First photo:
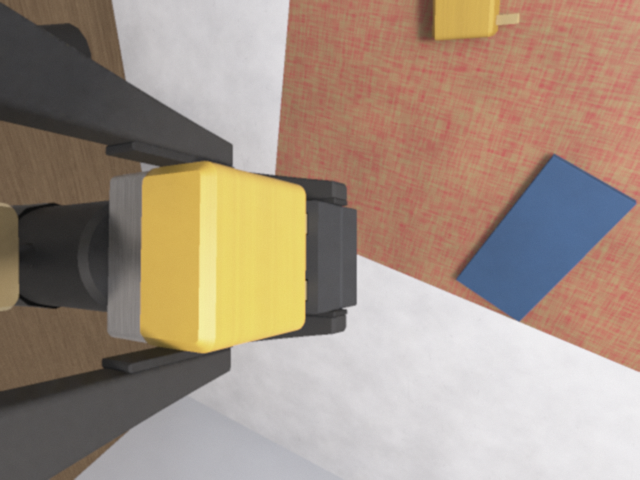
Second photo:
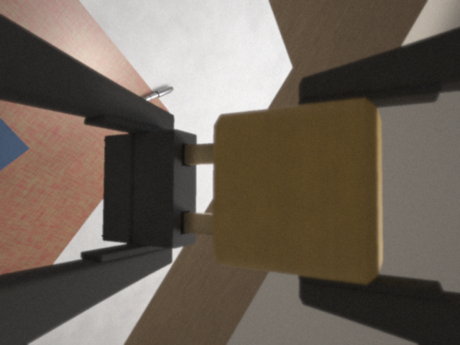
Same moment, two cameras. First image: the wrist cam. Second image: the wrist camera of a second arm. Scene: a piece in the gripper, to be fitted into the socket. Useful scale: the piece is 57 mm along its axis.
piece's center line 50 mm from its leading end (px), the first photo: (193, 256)
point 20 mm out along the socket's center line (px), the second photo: (241, 189)
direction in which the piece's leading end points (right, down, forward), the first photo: [0.50, 0.03, 0.87]
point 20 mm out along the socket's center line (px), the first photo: (265, 256)
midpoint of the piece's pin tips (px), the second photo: (187, 188)
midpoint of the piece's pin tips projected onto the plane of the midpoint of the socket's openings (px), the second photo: (186, 188)

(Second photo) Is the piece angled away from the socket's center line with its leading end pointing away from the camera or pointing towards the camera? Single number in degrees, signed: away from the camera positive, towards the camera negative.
0
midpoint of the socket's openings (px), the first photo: (301, 257)
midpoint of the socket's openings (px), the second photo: (185, 188)
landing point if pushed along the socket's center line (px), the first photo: (302, 257)
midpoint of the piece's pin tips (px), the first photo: (302, 257)
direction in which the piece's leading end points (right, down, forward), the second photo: [-0.89, 0.01, 0.46]
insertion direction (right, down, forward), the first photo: [0.50, 0.03, 0.87]
